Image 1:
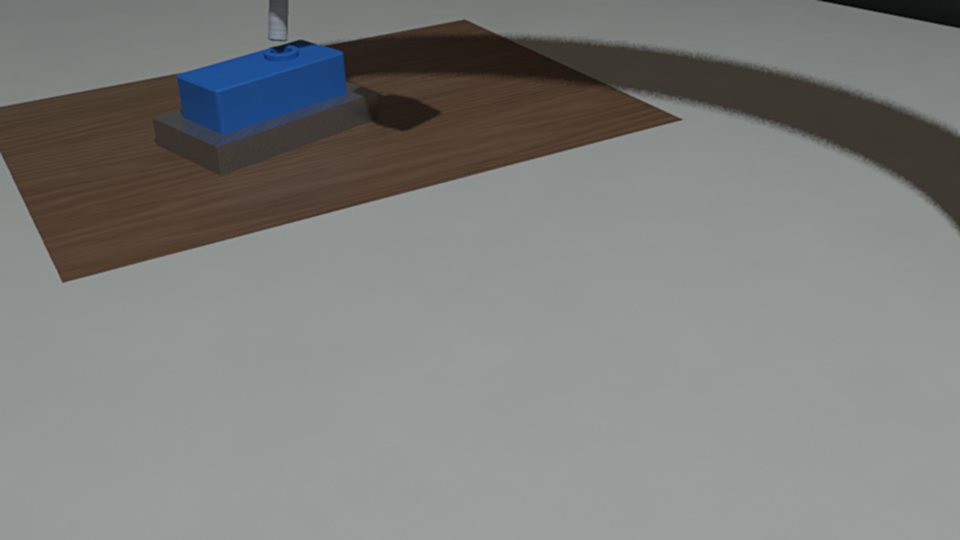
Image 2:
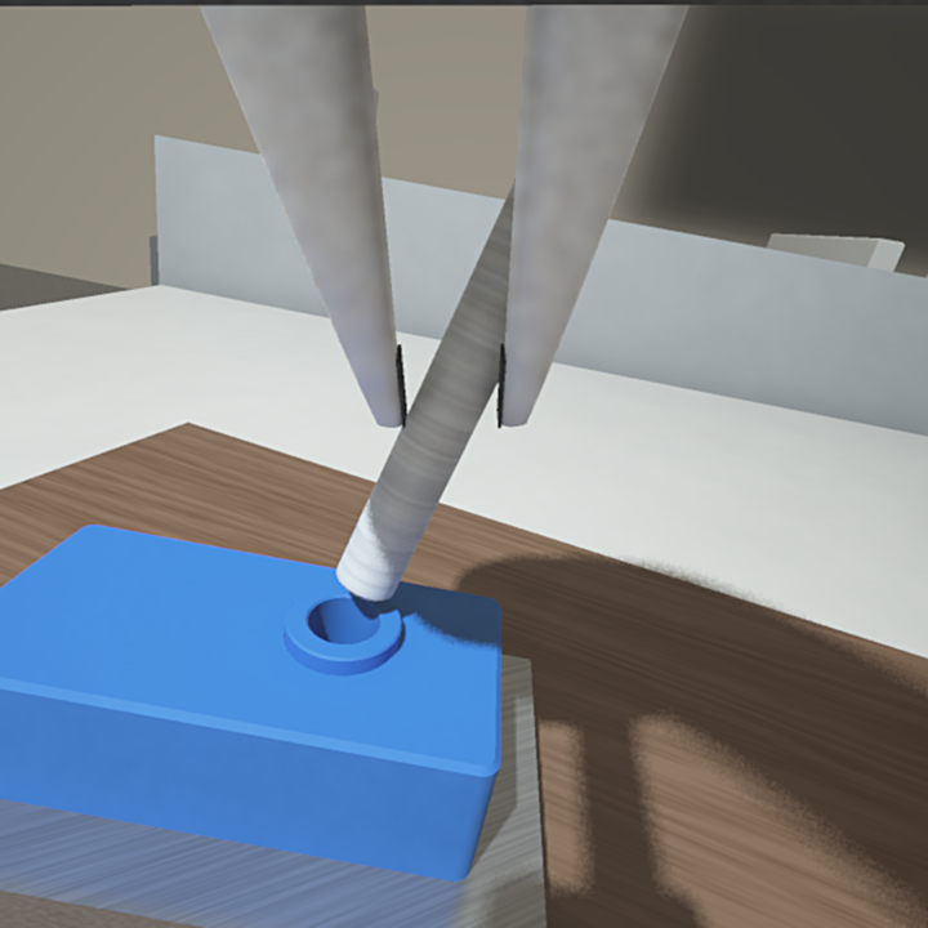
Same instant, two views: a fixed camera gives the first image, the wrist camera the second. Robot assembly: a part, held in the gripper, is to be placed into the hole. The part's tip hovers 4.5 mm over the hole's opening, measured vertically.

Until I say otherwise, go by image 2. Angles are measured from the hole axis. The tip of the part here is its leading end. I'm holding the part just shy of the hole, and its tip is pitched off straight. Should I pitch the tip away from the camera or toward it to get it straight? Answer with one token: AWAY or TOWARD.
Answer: AWAY

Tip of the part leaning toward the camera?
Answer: Yes

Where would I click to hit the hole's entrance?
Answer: (344, 618)

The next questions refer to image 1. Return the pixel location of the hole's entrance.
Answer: (281, 50)

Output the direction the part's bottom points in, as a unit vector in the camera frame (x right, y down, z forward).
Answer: [-0.07, 0.97, 0.23]

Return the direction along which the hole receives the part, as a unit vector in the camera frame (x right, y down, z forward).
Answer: [0.03, 0.87, 0.49]

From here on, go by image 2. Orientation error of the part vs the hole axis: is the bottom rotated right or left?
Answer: left

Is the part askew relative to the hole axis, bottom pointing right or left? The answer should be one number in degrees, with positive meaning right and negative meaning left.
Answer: -16

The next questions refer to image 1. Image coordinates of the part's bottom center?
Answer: (277, 40)

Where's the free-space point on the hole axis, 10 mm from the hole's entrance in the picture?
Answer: (279, 34)

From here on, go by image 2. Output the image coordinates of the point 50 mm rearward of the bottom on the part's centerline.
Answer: (475, 348)

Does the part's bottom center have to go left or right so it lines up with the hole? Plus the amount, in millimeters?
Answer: left, 2.8 mm

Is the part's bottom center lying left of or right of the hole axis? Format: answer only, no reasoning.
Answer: right

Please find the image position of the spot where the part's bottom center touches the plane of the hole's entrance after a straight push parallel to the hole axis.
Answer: (361, 603)

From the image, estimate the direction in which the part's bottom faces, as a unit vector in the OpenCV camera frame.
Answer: [-0.43, 0.87, 0.26]

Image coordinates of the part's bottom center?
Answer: (363, 584)

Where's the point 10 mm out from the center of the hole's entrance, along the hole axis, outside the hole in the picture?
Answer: (349, 574)

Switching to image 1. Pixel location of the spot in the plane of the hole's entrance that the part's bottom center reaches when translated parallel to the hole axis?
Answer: (278, 47)

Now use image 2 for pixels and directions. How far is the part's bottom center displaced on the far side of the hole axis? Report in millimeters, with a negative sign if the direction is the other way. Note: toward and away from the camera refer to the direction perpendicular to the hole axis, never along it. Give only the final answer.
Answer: +4.8

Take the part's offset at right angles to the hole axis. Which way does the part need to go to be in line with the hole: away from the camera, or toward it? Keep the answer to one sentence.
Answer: It needs to go toward the camera.

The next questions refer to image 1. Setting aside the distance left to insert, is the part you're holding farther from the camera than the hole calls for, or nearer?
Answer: Farther
